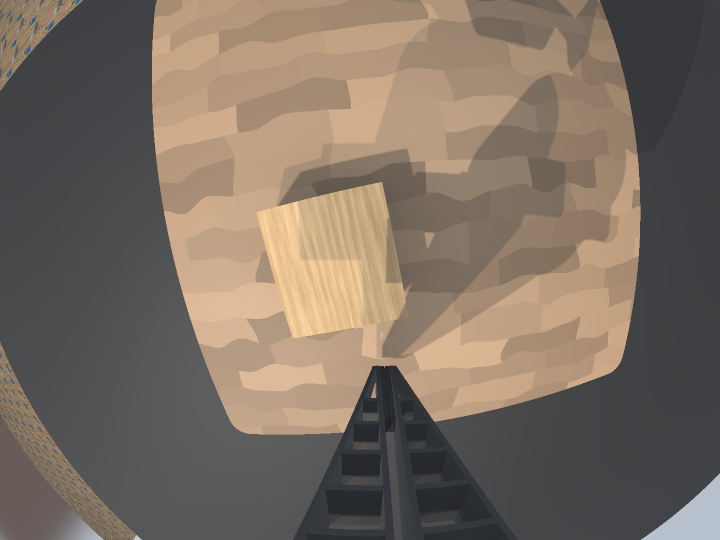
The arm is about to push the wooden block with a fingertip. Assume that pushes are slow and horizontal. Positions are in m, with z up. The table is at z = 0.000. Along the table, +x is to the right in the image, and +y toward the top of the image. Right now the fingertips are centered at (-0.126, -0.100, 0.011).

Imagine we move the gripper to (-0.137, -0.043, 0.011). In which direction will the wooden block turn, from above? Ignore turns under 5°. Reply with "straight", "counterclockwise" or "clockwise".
counterclockwise

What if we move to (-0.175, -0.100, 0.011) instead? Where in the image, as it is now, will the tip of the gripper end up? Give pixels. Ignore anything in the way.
(286, 369)
